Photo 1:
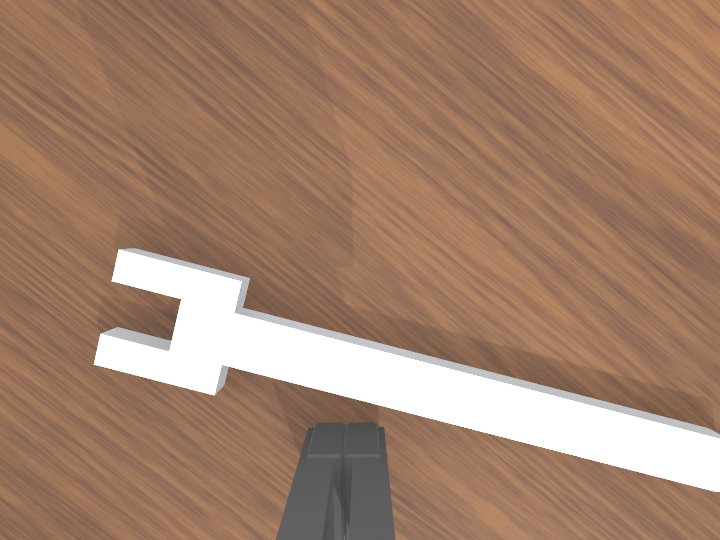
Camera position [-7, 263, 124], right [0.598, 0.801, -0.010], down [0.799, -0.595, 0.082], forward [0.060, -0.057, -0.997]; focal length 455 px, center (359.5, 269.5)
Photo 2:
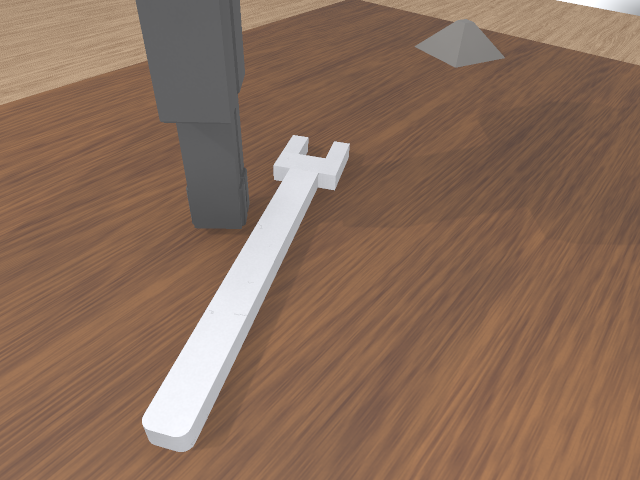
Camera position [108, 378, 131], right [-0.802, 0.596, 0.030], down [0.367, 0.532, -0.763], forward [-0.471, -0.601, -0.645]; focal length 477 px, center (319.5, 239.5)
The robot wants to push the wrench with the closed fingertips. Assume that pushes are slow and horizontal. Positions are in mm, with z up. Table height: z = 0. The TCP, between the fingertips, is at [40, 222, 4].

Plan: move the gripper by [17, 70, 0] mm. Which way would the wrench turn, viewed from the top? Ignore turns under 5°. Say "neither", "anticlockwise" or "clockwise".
anticlockwise
